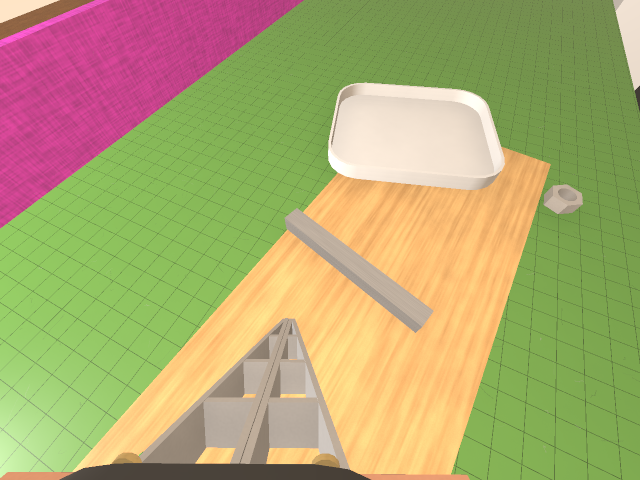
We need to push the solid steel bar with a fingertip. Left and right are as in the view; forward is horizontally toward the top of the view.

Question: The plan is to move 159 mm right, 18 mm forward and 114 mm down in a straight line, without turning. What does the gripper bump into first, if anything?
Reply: Nothing
